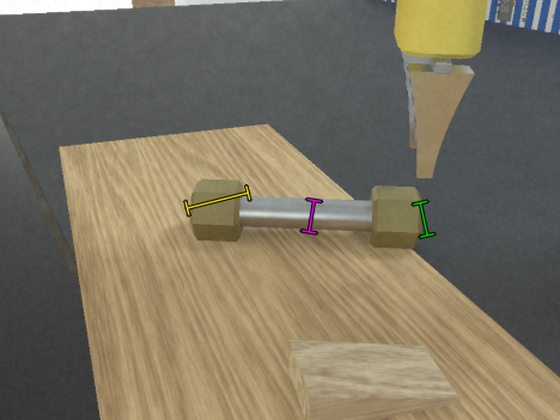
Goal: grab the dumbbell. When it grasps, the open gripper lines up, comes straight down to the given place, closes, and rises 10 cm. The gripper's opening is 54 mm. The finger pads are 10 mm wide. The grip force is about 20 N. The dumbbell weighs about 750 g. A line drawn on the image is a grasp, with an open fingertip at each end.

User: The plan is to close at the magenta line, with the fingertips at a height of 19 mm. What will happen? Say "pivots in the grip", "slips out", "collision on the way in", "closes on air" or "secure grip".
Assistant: secure grip
